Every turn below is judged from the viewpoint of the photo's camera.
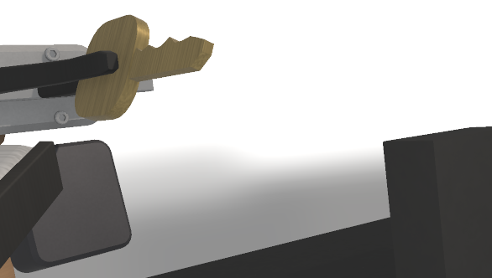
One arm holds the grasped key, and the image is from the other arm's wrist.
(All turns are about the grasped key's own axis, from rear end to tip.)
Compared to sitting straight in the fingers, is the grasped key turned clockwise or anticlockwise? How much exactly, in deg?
23° clockwise

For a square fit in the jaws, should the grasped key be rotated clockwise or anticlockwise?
anticlockwise
